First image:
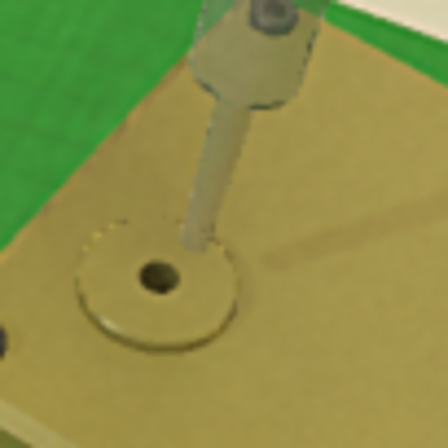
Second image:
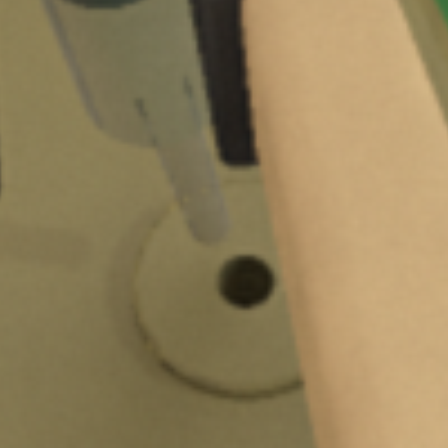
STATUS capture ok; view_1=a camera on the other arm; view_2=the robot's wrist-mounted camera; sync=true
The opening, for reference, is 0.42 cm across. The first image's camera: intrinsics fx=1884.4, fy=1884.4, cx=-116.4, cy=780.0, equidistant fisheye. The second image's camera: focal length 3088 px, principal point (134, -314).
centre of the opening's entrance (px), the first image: (159, 277)
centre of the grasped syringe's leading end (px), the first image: (193, 242)
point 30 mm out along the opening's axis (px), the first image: (196, 72)
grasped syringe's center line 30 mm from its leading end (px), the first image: (262, 12)
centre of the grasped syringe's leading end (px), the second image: (210, 226)
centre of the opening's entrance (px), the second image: (245, 281)
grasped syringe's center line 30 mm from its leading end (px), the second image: (138, 24)
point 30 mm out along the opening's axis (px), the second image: (232, 80)
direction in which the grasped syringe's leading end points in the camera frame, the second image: [0.17, 0.56, 0.81]
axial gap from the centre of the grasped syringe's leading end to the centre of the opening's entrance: 6 mm
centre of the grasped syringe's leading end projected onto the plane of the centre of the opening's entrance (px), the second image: (213, 261)
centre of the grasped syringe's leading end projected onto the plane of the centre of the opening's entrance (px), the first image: (186, 278)
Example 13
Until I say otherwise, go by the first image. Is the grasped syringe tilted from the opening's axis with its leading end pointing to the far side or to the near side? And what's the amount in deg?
near side, 5°
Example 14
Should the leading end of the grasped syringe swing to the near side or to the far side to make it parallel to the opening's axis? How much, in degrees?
far side, 5°
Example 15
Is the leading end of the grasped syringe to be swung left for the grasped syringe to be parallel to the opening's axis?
no
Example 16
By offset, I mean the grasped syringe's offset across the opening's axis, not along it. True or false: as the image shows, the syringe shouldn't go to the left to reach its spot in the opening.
False
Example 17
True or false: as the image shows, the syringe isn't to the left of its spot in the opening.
True
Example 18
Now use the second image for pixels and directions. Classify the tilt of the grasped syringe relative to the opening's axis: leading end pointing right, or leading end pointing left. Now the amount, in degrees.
right, 7°
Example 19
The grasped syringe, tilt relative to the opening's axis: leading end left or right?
right
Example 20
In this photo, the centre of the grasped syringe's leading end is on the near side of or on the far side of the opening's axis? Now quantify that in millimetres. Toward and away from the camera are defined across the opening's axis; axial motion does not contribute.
far side, 2 mm
